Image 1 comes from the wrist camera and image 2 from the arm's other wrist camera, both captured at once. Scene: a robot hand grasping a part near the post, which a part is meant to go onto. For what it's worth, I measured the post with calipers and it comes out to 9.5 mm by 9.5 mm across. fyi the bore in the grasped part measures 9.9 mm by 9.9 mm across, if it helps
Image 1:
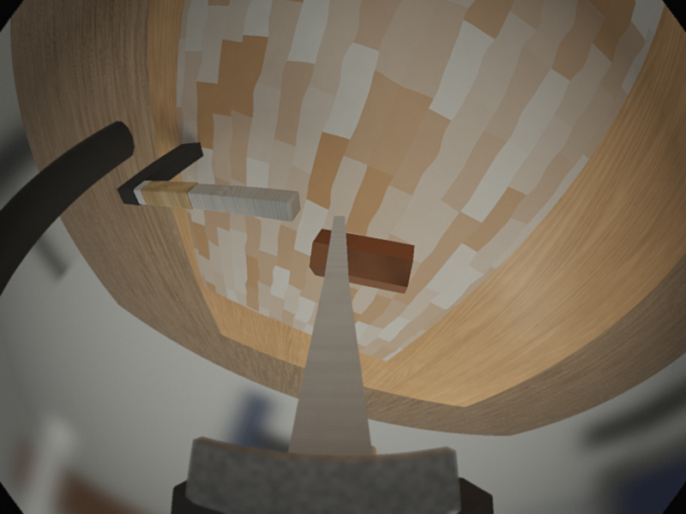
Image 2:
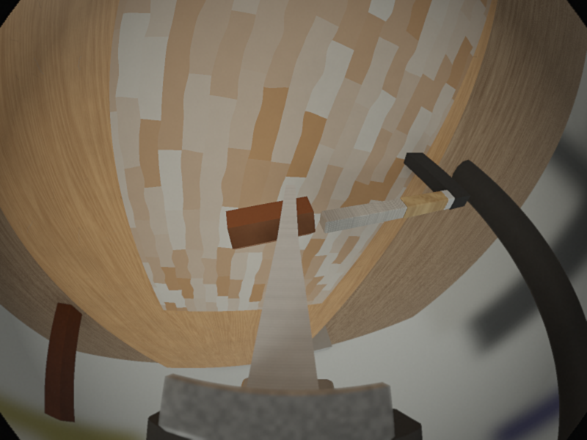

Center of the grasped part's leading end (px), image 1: (317, 252)
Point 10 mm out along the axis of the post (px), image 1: (319, 209)
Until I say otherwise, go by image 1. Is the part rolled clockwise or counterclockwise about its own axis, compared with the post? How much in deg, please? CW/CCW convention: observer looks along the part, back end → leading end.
Counterclockwise, 23.5°
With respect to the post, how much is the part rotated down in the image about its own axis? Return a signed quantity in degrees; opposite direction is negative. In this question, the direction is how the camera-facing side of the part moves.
23.5
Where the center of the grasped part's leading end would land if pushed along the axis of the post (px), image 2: (330, 212)
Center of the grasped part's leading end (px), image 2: (309, 215)
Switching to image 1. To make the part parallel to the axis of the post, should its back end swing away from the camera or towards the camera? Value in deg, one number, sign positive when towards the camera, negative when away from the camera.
-1.5
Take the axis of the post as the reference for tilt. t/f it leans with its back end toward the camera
true
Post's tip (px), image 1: (296, 206)
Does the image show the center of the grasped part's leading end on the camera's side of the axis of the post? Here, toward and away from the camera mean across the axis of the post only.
No
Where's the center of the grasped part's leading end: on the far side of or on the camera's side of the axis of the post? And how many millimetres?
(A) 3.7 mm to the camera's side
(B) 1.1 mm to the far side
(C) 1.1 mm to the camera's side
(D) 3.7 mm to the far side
D
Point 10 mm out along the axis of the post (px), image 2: (305, 225)
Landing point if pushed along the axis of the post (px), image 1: (292, 247)
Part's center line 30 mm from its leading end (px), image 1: (390, 266)
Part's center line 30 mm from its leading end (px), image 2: (246, 227)
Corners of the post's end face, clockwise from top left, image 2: (320, 212), (325, 222), (324, 232), (319, 222)
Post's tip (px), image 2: (322, 222)
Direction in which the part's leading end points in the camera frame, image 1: [-0.96, -0.19, 0.20]
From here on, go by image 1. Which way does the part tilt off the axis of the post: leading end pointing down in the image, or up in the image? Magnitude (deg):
Up, 0.3°
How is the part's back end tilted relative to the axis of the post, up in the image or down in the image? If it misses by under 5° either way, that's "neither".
neither
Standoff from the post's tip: 11.1 mm
